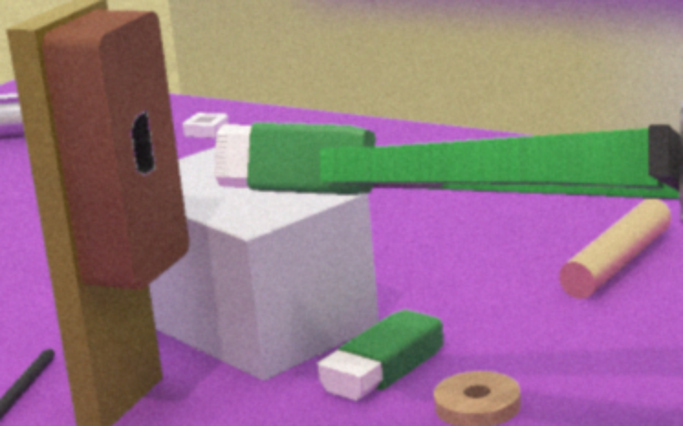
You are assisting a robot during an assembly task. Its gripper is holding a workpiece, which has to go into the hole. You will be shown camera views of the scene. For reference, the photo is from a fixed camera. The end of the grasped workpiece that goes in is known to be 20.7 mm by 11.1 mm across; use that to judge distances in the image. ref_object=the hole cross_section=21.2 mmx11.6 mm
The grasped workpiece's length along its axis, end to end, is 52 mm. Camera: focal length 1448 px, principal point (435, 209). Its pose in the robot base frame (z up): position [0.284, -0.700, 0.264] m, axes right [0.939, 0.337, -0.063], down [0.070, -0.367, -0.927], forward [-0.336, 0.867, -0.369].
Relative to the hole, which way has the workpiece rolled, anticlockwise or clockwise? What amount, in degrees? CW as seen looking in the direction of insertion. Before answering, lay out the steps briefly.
Across its tip, its midline runs from (220, 186) to (223, 125)
Matched to the hole, that would run from (225, 184) to (218, 126)
So it's rolled about 25° clockwise
=> Clockwise, 25°

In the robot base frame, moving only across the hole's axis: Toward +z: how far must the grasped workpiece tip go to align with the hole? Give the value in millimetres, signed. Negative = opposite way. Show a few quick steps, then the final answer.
Move toward the bottom of the picture ≈ -2.0 mm, along [0.00, -0.36, -0.93]
Move further from the camera ≈ 0.1 mm, along [0.00, 0.93, -0.36]
z: -2.0 × -0.93 + 0.1 × -0.36 = 1.8 mm
=> 1.8

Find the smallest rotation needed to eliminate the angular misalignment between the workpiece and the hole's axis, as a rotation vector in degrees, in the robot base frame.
[0, 0, -4]

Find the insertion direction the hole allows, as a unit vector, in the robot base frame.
[-1.00, 0.00, 0.00]

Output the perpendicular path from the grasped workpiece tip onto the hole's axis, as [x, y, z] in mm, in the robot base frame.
[0.0, 0.8, 1.8]

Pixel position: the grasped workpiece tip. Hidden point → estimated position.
(222, 155)

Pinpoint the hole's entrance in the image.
(142, 145)

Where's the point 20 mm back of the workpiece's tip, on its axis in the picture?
(277, 158)

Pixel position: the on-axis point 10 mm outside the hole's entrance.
(167, 146)

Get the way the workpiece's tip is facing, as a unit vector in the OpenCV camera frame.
[-0.96, -0.04, 0.27]

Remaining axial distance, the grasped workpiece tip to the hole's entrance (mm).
31.1 mm

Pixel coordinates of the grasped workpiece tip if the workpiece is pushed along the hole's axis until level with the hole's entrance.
(142, 150)

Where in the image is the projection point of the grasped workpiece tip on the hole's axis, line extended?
(222, 150)

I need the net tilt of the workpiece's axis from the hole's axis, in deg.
4°

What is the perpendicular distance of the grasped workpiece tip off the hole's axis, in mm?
2.0 mm
